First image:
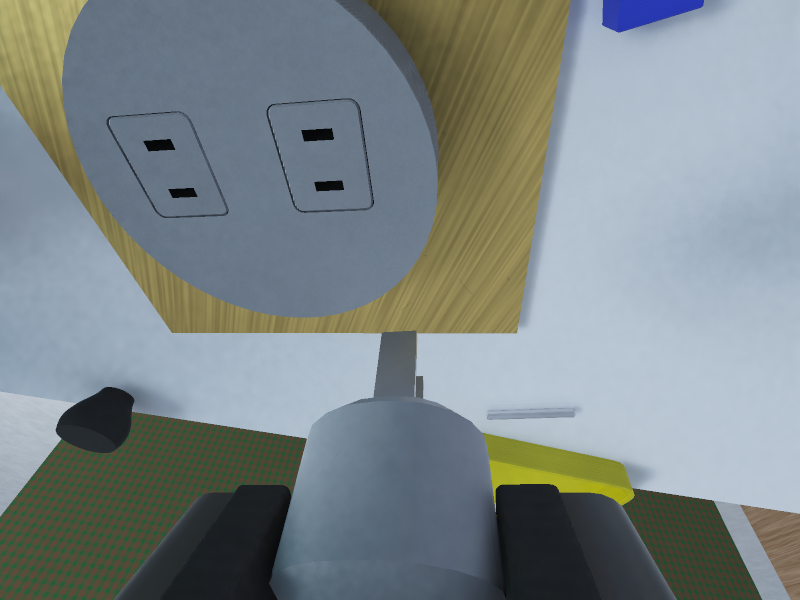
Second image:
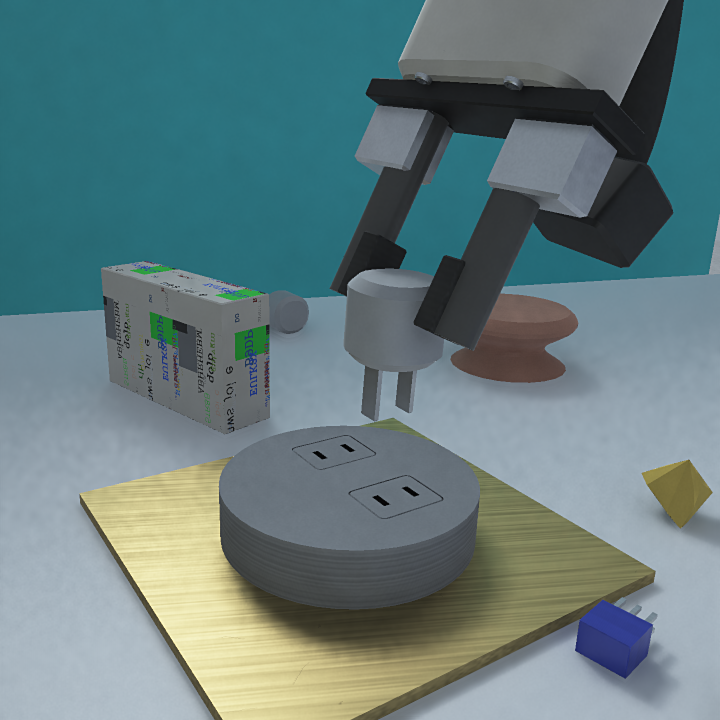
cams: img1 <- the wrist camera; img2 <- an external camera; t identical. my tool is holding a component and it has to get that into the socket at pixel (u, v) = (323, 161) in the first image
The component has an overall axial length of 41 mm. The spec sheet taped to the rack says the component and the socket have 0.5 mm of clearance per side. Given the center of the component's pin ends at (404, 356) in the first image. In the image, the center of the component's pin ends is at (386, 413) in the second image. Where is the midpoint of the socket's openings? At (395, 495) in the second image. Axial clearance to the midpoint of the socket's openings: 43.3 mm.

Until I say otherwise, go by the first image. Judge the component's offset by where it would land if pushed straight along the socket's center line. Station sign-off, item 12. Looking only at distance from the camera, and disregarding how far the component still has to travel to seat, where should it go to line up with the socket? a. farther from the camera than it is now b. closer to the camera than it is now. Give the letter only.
b
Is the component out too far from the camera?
Yes
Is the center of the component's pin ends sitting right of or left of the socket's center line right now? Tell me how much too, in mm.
28.0 mm right
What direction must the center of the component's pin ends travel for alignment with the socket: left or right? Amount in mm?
28.0 mm left
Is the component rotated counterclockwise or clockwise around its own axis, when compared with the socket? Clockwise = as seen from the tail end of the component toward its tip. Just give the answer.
counterclockwise
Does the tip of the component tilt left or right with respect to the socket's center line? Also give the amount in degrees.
1° left
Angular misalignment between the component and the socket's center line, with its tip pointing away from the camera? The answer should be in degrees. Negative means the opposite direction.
2
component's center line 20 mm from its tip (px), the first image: (397, 455)
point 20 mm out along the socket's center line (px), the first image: (301, 200)
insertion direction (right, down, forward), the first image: [0.09, -0.66, 0.74]
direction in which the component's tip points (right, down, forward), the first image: [0.06, -0.64, 0.77]
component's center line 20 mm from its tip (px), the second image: (393, 348)
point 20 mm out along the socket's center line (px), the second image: (398, 443)
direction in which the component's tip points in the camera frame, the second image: [-0.08, 0.94, 0.33]
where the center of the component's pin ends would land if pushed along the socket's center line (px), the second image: (380, 542)
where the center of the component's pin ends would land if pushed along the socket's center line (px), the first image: (416, 234)
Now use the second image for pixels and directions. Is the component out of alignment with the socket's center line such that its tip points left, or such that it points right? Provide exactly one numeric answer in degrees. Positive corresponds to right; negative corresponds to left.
-2
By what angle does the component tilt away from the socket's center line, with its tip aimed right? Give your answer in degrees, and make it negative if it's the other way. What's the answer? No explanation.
-2
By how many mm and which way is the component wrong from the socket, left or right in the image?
4.2 mm left
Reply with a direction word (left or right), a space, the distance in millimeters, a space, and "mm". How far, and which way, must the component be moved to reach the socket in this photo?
right 4.2 mm
